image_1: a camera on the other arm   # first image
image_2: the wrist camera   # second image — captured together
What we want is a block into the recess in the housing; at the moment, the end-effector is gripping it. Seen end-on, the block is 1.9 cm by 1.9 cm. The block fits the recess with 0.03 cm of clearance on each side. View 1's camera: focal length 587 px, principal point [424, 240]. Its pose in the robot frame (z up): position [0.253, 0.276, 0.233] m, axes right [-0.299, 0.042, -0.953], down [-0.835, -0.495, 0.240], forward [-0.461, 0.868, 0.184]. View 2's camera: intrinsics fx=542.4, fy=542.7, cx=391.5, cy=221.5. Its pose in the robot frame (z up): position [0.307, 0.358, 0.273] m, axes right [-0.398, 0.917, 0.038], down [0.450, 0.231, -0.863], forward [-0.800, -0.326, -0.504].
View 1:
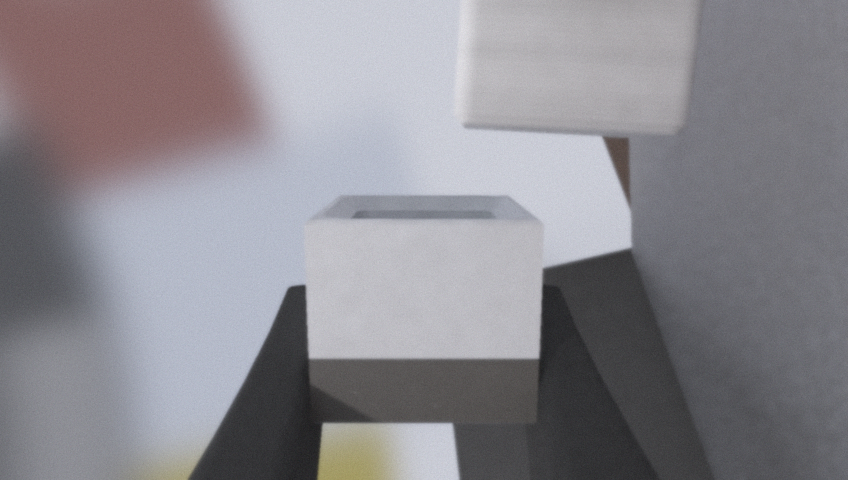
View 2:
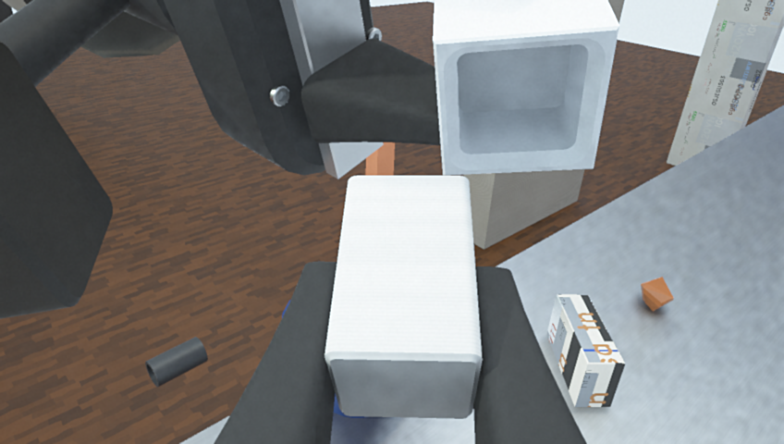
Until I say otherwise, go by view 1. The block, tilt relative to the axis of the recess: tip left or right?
Left

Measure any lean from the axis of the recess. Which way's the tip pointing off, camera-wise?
Toward the camera.

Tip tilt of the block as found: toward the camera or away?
As found, the tip is tilted 1.7° toward the camera.

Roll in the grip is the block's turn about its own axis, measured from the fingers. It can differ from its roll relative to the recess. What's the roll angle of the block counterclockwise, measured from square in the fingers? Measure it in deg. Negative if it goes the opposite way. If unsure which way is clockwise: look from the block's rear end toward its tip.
2.1

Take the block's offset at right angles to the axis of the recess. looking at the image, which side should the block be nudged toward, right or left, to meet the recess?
left

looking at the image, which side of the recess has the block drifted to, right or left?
right

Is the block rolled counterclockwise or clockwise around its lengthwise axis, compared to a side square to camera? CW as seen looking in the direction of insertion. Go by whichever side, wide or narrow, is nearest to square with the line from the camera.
Counterclockwise

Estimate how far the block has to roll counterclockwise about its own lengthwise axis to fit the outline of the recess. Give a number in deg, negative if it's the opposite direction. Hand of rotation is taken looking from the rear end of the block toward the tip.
4.9

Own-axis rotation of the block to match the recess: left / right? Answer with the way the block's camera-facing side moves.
Right

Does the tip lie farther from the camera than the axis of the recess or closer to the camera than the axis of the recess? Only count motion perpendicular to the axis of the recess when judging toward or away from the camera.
Closer

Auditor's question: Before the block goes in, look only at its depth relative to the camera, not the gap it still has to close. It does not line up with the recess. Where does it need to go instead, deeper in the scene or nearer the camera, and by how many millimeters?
Deeper in the scene, 17.4 mm
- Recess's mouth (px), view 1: [423, 205]
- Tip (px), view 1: [555, 131]
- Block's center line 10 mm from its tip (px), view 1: [565, 22]
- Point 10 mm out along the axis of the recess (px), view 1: [423, 127]
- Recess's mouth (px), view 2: [520, 111]
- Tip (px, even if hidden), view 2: [409, 213]
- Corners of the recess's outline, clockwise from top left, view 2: [456, 60], [592, 50], [576, 156], [460, 162]
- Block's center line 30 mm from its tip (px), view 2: [404, 381]
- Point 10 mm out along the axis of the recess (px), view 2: [526, 150]
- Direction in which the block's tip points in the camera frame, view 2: [0.04, -0.75, 0.66]
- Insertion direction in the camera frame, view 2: [0.07, -0.72, 0.69]
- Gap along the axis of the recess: 9.6 mm
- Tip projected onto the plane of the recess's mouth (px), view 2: [411, 176]
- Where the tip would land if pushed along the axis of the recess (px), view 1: [551, 229]

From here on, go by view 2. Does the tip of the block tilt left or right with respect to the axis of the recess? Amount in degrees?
Left, 1.4°
